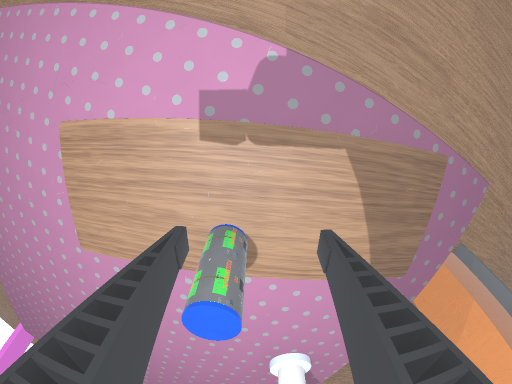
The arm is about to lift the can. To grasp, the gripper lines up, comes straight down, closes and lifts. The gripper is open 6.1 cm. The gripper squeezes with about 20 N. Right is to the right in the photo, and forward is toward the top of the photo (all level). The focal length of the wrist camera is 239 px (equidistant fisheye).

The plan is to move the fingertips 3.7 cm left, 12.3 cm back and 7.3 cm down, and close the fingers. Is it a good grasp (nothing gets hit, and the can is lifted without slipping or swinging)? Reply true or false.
true
